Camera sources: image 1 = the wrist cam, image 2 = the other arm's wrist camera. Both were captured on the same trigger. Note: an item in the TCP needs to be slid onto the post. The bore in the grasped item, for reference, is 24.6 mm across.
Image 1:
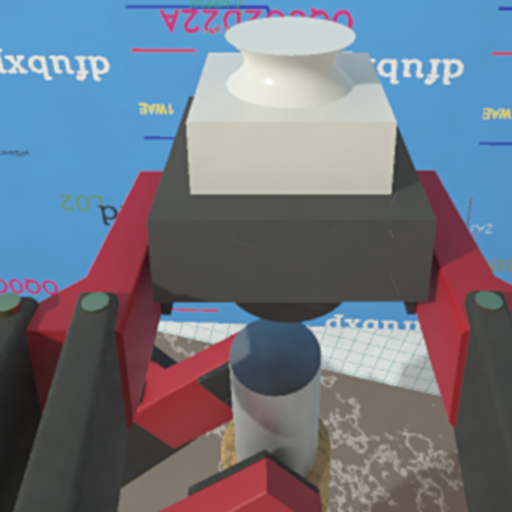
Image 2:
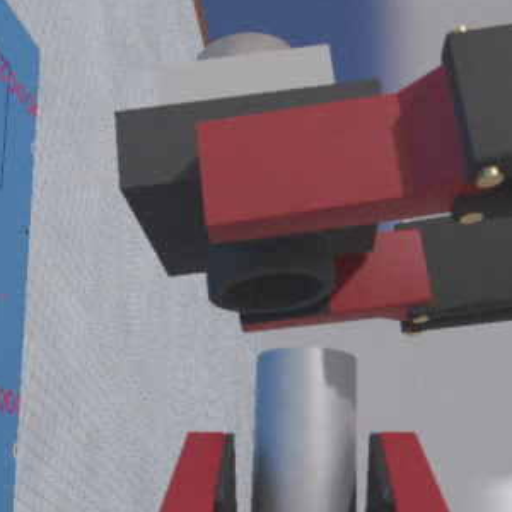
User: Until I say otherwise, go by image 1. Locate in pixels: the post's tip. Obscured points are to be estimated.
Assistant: [275, 353]

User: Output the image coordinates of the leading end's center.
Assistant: [288, 278]

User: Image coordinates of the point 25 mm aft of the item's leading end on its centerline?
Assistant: [288, 191]

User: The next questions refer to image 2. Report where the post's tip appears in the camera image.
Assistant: [306, 359]

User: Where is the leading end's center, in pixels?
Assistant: [272, 292]

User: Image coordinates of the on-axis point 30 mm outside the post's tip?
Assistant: [309, 237]

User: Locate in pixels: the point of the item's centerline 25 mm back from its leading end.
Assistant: [261, 198]

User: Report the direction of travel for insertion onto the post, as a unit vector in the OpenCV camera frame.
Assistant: [-0.03, 0.97, -0.26]

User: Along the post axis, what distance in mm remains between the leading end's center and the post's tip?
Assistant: 17 mm

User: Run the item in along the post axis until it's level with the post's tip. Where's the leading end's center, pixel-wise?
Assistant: [270, 362]

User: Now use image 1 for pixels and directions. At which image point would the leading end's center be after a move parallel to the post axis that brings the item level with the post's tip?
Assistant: [287, 325]

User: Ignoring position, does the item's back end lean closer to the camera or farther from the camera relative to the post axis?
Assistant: Farther

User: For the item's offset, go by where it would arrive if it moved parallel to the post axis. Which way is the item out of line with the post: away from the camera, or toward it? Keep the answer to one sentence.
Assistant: It is out of line away from the camera.

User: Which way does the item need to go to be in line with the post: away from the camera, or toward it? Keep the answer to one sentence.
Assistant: It needs to go toward the camera.
